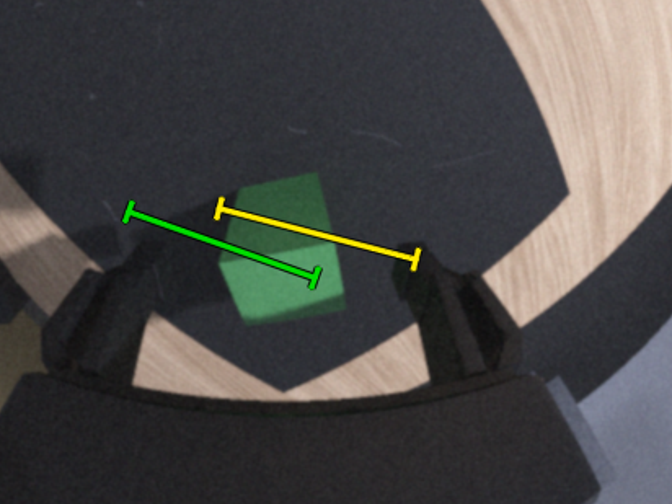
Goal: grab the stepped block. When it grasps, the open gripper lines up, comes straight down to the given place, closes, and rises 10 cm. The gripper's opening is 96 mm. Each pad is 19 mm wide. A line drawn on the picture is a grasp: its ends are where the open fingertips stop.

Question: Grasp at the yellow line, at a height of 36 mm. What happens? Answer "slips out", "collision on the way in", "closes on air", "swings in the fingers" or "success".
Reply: success
